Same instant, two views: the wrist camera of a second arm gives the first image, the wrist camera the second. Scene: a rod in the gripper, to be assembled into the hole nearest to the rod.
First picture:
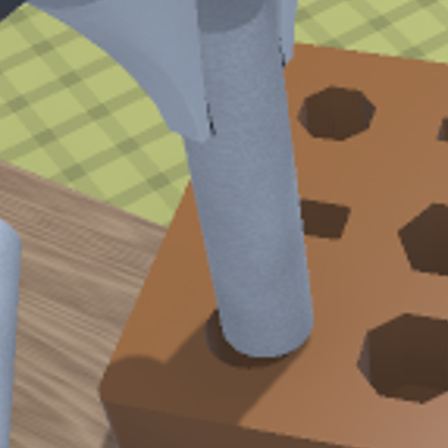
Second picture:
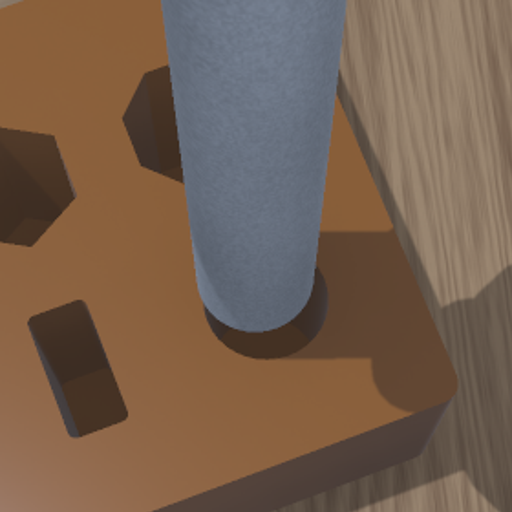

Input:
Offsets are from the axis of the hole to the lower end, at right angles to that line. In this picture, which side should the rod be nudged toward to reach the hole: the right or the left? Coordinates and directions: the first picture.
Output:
It should be nudged toward the left.
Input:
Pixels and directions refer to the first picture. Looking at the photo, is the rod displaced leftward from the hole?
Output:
No
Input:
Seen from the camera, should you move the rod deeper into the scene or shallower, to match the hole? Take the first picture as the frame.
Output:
Deeper
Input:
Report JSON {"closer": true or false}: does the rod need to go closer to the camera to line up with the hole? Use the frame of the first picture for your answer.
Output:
{"closer": false}
